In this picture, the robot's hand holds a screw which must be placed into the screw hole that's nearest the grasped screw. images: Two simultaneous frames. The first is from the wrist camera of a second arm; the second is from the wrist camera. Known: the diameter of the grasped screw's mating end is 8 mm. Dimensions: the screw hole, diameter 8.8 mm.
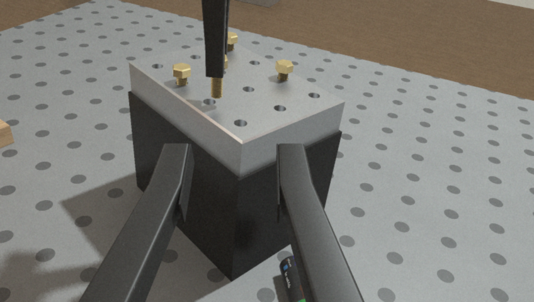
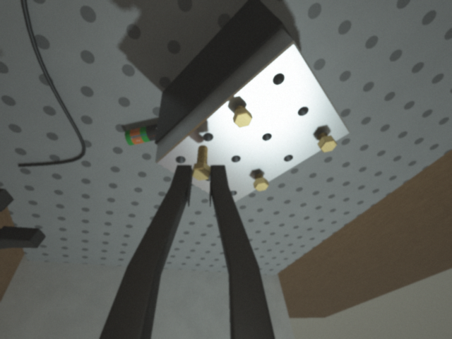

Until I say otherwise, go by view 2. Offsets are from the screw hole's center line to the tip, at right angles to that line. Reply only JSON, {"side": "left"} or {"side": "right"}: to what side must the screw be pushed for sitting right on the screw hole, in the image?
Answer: {"side": "right"}
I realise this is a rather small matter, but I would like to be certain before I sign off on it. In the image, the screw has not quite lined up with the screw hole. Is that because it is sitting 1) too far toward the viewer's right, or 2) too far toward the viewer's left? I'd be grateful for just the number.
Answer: 2
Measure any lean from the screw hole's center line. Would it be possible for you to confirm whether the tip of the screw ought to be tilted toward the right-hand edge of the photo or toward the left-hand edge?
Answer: It ought to be tilted toward the left-hand edge.
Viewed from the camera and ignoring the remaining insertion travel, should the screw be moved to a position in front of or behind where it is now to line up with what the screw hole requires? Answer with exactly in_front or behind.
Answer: in_front
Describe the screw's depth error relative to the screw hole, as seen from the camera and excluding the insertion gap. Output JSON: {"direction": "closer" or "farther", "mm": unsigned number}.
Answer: {"direction": "farther", "mm": 5.1}
